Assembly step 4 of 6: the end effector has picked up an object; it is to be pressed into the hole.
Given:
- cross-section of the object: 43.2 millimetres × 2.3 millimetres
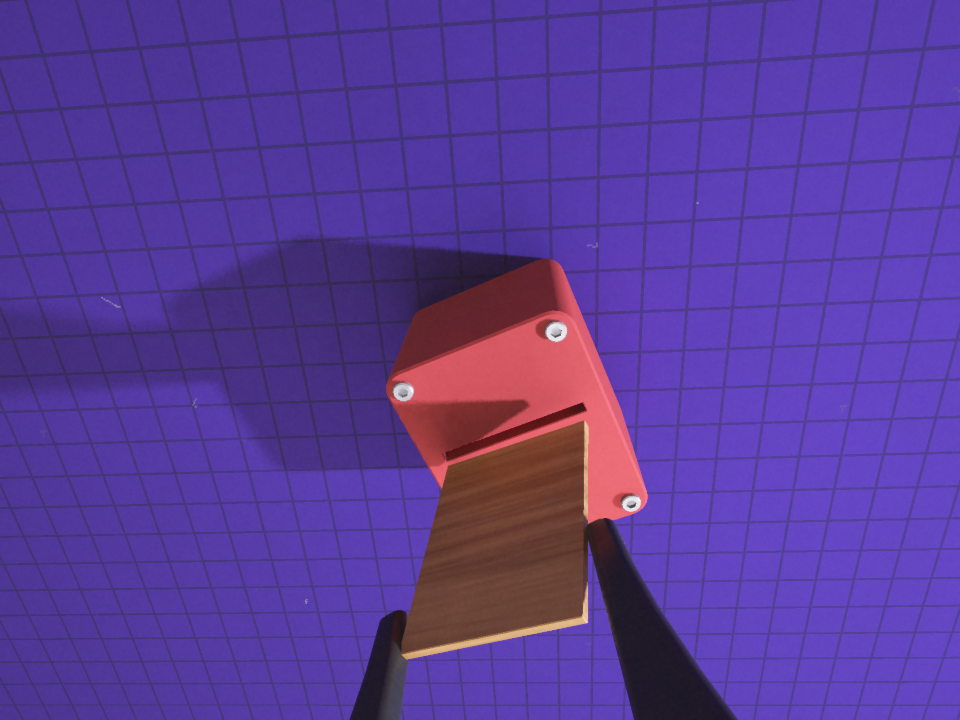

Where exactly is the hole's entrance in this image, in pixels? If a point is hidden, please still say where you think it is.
(512, 432)

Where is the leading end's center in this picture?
(515, 446)

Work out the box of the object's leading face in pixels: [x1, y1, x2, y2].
[448, 419, 588, 470]

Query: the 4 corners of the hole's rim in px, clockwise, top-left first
(442, 454), (582, 402), (586, 410), (446, 461)

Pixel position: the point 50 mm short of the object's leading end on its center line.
(492, 601)

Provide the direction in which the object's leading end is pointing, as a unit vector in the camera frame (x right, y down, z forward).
[0.14, -0.56, 0.82]

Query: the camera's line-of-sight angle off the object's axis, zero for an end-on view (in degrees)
42°

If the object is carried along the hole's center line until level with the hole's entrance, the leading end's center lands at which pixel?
(515, 435)

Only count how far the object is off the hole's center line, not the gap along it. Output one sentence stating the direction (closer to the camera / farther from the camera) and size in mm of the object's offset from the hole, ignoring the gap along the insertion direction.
The object is 0.9 mm farther from the camera.

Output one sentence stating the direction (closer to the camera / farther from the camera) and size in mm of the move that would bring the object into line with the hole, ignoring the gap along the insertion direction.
Move it 0.9 mm closer to the camera.

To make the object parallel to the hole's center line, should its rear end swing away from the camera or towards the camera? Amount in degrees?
Towards, 9°

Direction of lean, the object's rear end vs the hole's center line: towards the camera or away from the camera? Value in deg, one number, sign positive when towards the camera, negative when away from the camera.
-9

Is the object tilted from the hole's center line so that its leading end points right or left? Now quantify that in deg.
Right, 6°

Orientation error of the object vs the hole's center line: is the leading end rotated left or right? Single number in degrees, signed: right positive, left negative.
6

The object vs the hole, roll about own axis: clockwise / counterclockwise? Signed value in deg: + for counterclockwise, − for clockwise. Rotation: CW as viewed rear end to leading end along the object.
4

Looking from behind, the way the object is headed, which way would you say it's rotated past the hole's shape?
Counterclockwise.

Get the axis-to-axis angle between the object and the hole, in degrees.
11°
